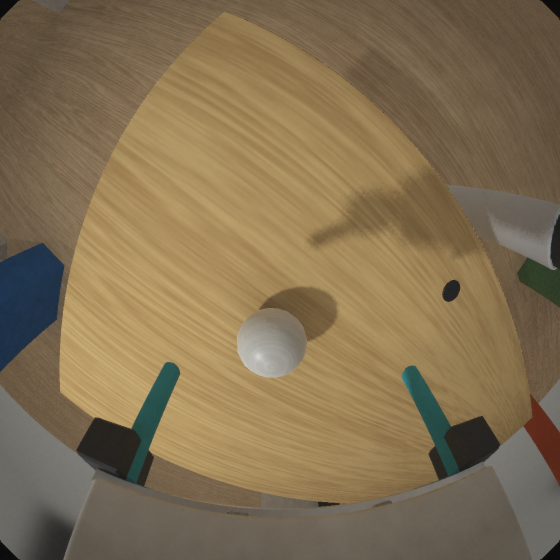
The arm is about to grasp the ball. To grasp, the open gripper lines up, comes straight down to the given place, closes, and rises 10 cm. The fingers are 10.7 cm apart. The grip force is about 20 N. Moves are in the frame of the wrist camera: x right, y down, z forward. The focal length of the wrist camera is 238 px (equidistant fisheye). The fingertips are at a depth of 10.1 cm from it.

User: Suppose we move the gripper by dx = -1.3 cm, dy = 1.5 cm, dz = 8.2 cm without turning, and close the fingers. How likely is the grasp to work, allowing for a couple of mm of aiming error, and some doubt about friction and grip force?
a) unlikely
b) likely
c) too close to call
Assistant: b
